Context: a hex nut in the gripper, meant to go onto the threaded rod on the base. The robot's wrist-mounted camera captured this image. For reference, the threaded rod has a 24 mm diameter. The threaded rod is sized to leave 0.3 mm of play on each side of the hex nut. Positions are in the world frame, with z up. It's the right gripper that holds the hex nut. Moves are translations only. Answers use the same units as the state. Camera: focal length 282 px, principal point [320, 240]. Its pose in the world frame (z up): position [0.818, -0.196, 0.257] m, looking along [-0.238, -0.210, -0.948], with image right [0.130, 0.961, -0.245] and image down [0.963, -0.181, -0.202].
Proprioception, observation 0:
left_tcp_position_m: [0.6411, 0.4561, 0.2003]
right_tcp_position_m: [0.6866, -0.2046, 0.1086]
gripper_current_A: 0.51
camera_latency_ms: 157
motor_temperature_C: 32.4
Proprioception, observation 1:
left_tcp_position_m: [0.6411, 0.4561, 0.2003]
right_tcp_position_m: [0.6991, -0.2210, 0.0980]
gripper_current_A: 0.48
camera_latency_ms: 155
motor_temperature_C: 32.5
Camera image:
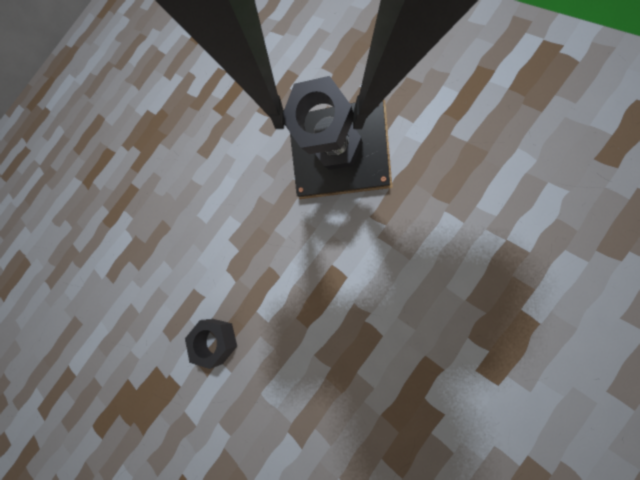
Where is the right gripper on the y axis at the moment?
-0.2210

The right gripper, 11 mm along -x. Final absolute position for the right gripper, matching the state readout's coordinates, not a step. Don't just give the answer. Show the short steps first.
Now at [0.6991, -0.2210, 0.0980]
Move by [-0.0110, 0.0000, 0.0000]
x: 0.6991 - 0.0110 = 0.6881
y: -0.2210 + 0.0000 = -0.2210
z: 0.0980 + 0.0000 = 0.0980
So: [0.6881, -0.2210, 0.0980]
